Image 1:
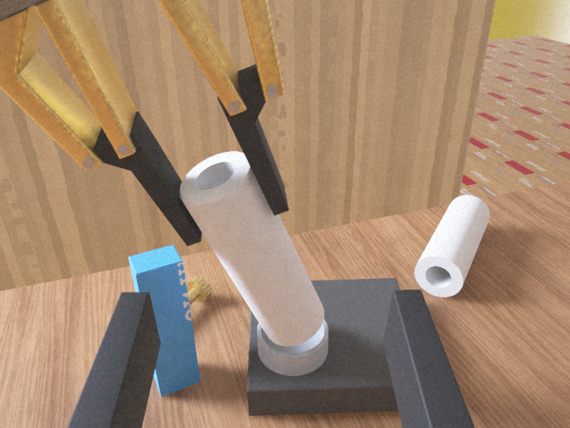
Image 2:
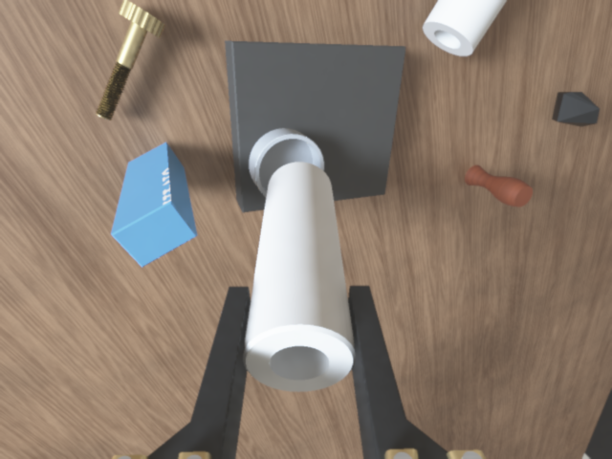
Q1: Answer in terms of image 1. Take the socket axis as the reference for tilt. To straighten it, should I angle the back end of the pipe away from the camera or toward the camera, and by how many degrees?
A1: Away from the camera, 10 degrees
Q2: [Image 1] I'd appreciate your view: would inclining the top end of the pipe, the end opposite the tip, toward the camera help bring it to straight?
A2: No
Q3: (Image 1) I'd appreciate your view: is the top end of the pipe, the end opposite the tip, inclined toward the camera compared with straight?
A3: Yes
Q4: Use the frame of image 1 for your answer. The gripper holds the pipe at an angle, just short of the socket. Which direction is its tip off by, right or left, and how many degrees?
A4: Right, 19 degrees
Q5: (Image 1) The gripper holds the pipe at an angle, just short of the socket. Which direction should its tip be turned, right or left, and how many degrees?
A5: Left, 19 degrees
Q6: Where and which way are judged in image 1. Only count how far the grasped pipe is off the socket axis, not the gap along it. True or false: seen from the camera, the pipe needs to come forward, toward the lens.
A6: False
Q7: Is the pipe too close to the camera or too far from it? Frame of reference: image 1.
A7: Too close
